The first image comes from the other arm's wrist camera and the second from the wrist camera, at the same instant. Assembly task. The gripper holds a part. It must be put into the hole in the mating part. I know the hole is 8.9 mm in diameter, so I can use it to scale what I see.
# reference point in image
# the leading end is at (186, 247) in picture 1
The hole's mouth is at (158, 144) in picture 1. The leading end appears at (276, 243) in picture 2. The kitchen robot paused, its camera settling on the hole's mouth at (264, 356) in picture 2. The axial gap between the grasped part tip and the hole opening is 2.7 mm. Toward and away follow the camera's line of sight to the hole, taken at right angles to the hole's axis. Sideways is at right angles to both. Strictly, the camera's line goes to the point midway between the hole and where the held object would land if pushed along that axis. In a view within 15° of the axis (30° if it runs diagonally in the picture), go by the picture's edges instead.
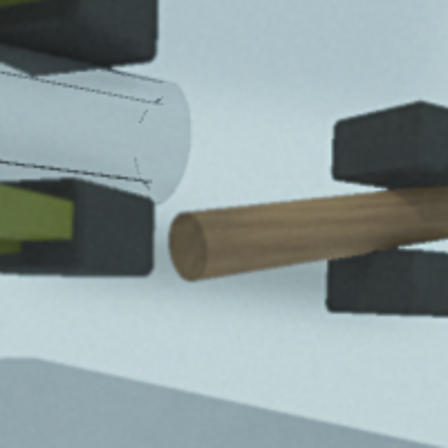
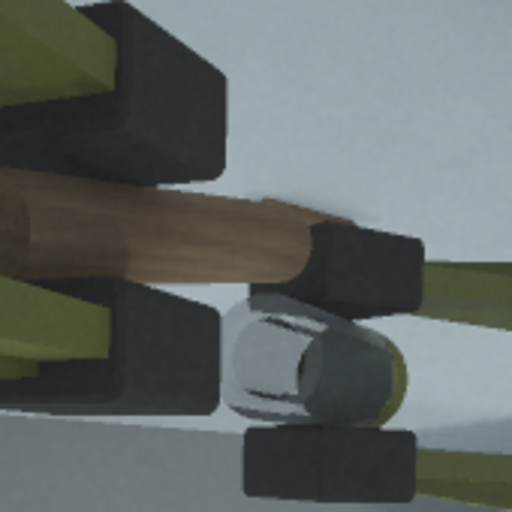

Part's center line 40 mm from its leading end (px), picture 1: (421, 215)
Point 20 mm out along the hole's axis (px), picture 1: (293, 166)
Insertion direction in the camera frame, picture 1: [-0.82, -0.01, -0.58]
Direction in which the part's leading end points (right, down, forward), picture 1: [-0.81, 0.18, -0.56]
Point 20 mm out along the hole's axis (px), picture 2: (167, 331)
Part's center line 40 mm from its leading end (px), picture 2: (35, 229)
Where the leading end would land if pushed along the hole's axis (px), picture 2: (287, 248)
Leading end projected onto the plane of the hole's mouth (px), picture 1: (166, 245)
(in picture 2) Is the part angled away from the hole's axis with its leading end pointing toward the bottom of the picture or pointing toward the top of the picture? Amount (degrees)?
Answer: Up, 10°
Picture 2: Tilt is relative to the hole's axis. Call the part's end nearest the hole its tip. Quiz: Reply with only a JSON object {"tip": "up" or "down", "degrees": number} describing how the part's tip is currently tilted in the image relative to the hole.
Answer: {"tip": "up", "degrees": 10}
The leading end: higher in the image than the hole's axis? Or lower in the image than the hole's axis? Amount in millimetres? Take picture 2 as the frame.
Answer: Higher, 12 mm
